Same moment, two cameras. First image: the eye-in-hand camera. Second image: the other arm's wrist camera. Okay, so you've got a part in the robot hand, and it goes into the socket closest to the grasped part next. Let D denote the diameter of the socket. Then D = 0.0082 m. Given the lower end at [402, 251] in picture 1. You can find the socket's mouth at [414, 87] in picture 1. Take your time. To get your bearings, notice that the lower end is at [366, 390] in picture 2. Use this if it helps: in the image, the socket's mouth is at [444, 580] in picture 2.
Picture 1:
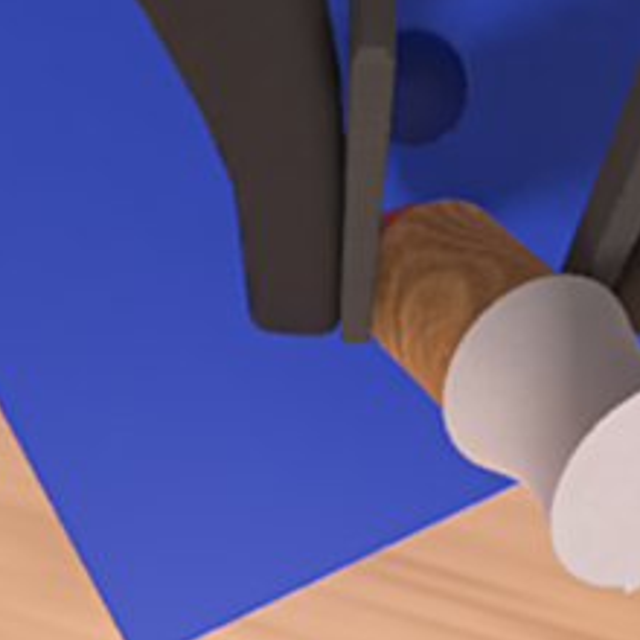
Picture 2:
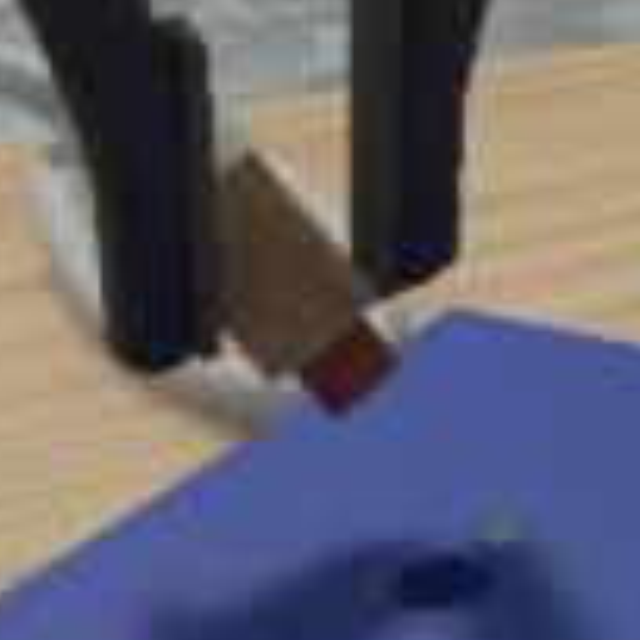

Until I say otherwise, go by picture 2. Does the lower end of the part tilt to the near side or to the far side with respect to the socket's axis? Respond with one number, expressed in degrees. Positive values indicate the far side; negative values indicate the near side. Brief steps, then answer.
If it were straight, the part would be seen about 65° from end-on
It's seen about 83° from end-on
Its top leans 83 - 65 = 18° to the far side, so its lower end points to the near side
Answer: -18
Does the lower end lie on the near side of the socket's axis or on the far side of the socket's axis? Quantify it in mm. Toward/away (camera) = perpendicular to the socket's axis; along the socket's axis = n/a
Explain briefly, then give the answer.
Lower end at [366, 390], socket at [444, 580]
Gap along the axis ≈ 11.1 mm
Pushed straight in, it lands at [385, 513]
Its miss has a component of 75.0 px to the far side
Scale that way ≈ 6.13 px/mm
Offset = 75.0 / 6.13 = 12.2 mm
Answer: 12.2 mm to the far side
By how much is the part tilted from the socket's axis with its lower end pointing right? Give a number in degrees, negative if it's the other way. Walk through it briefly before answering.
Lower end at [366, 390]
10 mm back along its center line: [284, 292]
If it were straight, that would be at [349, 274]
The difference has a component of 67.3 px left
At about 13.1 px/mm, that's 67.3 / 13.1 = 5.1 mm
Its top leans asin(5.1 / 10) = 31° that way, so its lower end points right
Answer: 31
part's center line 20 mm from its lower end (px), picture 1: [535, 375]
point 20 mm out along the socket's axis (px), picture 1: [425, 24]
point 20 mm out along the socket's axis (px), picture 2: [409, 345]
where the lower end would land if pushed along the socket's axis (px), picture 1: [398, 262]
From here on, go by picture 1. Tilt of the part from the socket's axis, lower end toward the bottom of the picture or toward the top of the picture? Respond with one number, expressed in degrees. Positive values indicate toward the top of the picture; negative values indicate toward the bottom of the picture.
25
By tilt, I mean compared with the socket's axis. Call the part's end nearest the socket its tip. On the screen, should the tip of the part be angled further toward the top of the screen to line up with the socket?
No
